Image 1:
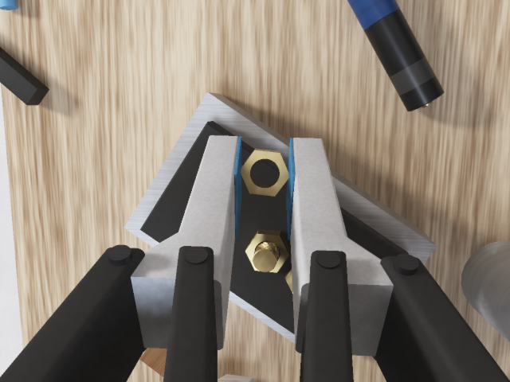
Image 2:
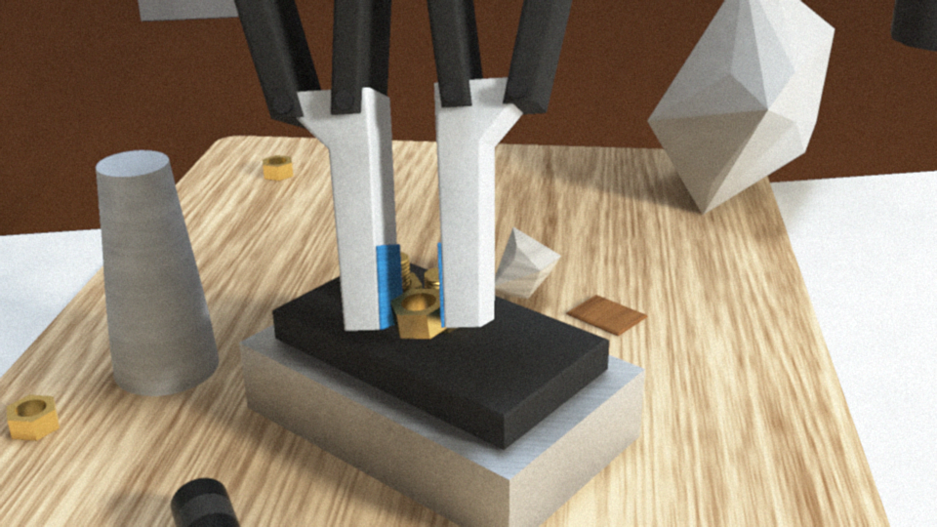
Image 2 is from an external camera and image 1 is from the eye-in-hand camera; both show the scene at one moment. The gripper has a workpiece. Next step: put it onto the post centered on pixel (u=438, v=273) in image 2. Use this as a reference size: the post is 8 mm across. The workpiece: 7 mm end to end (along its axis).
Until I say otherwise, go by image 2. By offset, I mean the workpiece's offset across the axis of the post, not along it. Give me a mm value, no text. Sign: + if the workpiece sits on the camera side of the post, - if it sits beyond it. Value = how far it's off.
29

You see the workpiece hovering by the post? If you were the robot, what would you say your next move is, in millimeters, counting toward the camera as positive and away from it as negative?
-29 mm

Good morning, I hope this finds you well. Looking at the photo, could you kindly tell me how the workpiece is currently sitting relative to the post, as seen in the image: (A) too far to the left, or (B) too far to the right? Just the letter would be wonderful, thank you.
A

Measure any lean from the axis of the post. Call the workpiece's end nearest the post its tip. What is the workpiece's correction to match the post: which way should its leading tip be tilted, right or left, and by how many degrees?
Left, 6 degrees
